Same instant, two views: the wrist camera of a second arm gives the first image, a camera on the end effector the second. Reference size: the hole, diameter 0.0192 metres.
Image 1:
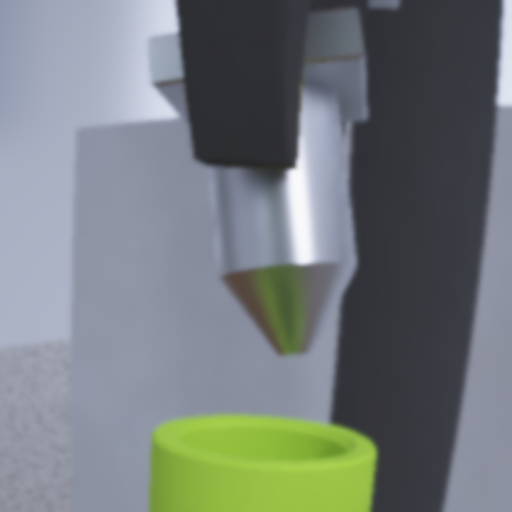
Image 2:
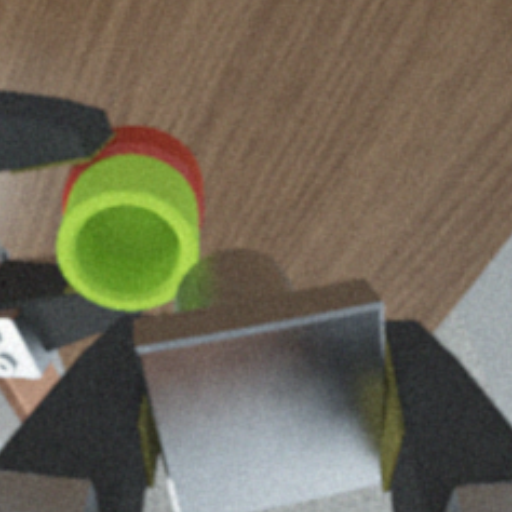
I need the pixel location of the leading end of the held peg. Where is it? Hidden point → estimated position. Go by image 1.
(294, 354)

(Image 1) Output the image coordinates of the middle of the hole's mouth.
(263, 436)

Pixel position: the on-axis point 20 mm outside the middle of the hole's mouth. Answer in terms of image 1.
(275, 259)

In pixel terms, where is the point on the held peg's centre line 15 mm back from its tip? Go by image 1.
(284, 243)

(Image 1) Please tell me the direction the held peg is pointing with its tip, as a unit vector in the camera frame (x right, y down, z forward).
[0.09, 0.99, 0.07]

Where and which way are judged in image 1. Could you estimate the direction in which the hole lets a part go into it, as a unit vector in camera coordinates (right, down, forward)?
[-0.06, 0.98, 0.19]

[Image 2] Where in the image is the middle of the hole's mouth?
(127, 254)

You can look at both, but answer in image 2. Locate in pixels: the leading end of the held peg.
(224, 273)

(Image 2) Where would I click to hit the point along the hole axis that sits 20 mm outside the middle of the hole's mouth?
(120, 325)

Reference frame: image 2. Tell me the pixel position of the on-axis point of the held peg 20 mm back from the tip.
(243, 332)

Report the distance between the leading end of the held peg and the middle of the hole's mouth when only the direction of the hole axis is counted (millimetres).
7.8 mm

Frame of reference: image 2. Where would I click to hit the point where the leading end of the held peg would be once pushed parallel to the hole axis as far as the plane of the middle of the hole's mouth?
(221, 248)

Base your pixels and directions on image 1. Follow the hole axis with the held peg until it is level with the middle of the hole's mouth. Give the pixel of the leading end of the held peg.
(290, 411)

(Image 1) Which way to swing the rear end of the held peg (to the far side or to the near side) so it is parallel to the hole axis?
near side

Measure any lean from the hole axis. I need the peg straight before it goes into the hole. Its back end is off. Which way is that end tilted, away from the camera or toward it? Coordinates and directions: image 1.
Away from the camera.

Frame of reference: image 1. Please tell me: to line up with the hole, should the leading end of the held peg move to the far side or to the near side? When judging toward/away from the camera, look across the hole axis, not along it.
near side

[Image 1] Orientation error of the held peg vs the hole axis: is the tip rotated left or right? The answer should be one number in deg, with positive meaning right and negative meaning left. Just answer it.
+9

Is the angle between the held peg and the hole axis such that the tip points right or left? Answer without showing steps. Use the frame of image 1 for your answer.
right
